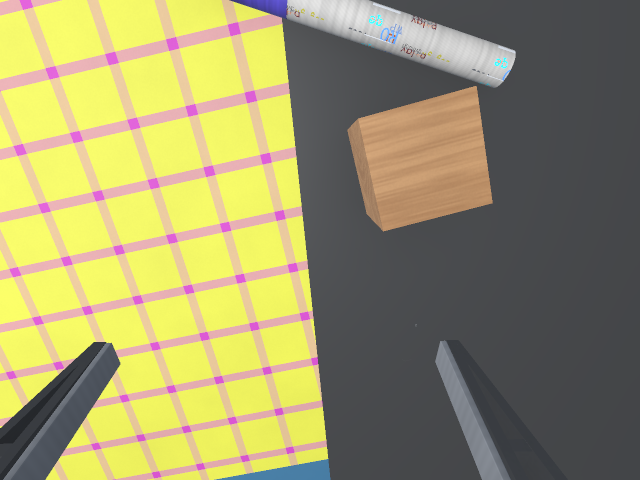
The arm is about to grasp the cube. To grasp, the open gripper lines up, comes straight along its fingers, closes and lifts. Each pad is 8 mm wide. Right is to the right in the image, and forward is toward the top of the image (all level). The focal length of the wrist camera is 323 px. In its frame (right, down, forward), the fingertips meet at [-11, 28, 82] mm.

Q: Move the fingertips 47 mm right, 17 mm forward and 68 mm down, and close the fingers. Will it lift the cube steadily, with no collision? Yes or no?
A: No
